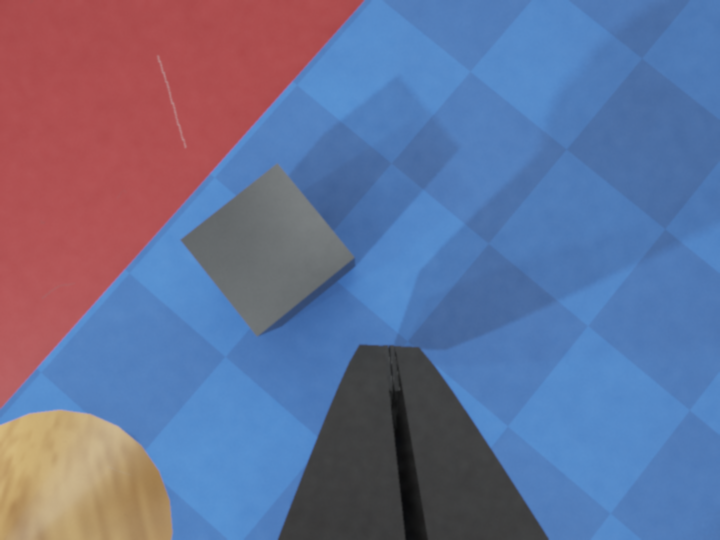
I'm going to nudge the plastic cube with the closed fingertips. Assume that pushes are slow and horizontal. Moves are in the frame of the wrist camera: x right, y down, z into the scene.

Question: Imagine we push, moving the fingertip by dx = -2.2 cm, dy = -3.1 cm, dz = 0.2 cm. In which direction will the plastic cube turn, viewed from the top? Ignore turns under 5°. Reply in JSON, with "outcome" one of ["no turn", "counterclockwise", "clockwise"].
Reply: {"outcome": "counterclockwise"}

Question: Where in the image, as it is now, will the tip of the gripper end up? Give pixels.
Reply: (315, 266)
